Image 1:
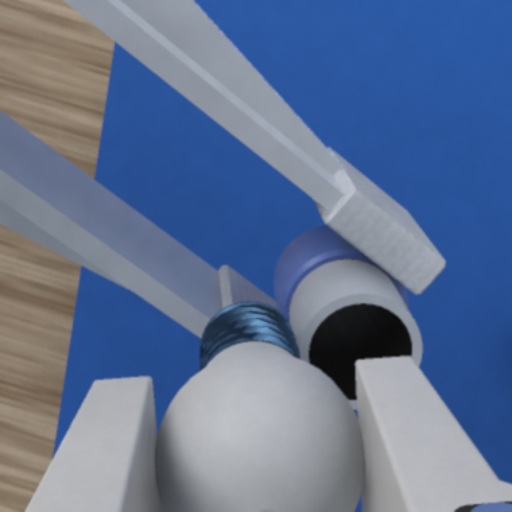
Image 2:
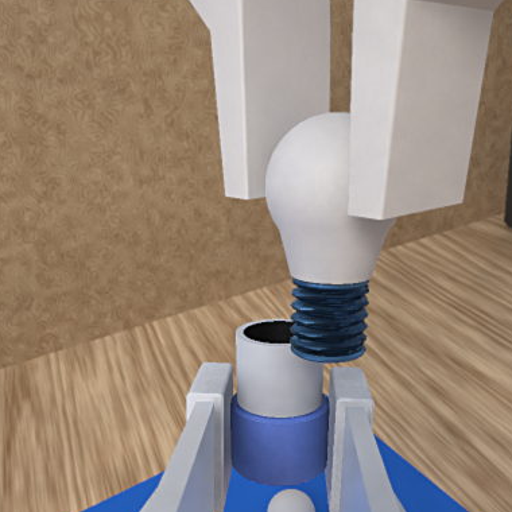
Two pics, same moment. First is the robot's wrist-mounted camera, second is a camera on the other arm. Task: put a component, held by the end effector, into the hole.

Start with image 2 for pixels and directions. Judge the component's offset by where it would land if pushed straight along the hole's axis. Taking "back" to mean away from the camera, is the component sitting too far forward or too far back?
too far forward
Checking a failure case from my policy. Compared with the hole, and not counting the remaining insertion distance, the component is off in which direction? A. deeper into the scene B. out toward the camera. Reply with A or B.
B
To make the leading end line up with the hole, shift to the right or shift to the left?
left
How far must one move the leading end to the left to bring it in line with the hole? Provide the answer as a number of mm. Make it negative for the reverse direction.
9.2
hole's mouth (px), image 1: [360, 352]
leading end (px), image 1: [248, 344]
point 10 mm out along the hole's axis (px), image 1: [373, 384]
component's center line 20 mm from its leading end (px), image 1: [255, 416]
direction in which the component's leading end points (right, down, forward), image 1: [-0.08, -0.24, 0.97]
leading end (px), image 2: [327, 351]
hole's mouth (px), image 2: [280, 331]
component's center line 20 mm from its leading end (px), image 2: [332, 240]
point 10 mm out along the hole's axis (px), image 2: [280, 283]
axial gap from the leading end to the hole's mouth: 1.0 mm
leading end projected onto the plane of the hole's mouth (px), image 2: [327, 355]
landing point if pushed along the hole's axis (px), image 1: [247, 341]
